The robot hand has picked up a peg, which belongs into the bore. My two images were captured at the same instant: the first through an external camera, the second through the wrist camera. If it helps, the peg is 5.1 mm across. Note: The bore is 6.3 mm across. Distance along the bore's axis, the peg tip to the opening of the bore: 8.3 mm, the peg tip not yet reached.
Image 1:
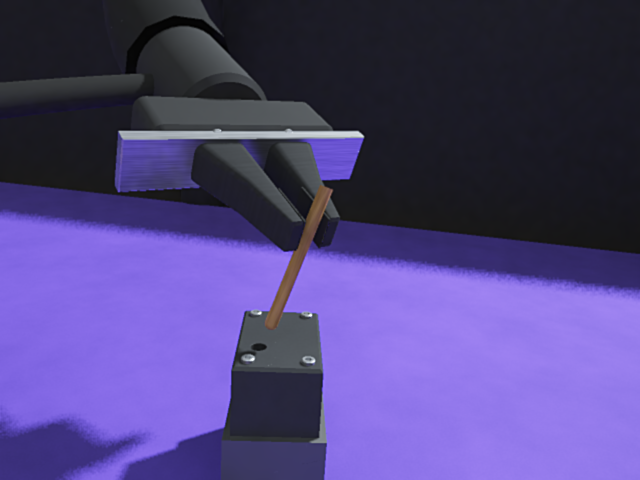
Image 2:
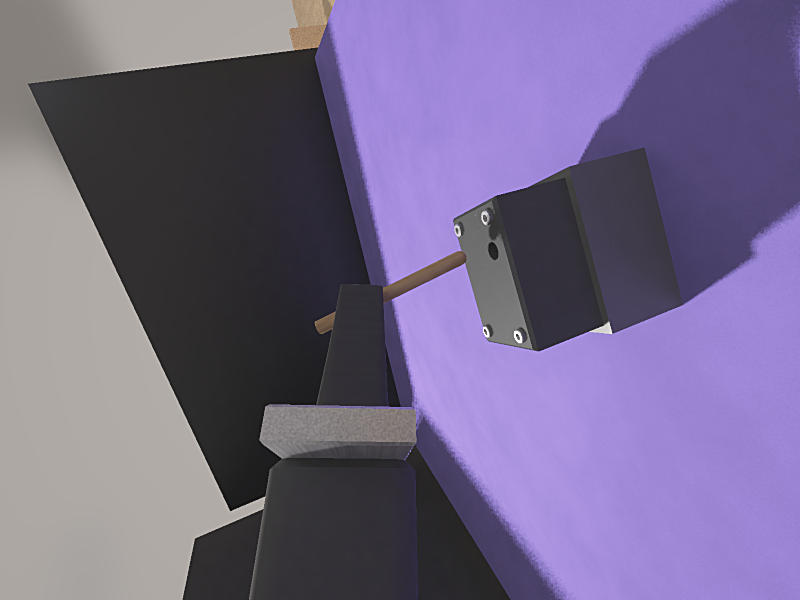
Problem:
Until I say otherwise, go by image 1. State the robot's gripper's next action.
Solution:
Tilt the peg's tail end 20° left and 10° toward the camera, pivoting on its tip. Move the peg 3.8 mm left and 1.5 mm away from the camera. Then push it straight in.
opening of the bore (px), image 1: [258, 346]
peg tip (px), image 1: [268, 329]
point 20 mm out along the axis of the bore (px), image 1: [259, 298]
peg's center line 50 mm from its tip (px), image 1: [318, 207]
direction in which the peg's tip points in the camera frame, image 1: [-0.38, 0.92, 0.08]
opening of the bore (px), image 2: [493, 251]
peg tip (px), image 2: [465, 255]
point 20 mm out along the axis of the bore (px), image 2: [440, 267]
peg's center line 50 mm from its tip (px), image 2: [338, 317]
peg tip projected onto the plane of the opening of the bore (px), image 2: [486, 248]
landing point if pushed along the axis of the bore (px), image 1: [268, 348]

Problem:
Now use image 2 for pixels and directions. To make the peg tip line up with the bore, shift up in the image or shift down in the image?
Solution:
down

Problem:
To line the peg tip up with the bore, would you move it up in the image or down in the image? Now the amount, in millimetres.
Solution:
down, 1.4 mm

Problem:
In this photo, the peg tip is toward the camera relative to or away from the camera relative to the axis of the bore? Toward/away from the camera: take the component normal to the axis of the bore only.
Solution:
away

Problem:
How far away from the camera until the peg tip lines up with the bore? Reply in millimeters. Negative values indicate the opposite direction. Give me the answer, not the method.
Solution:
-3.8
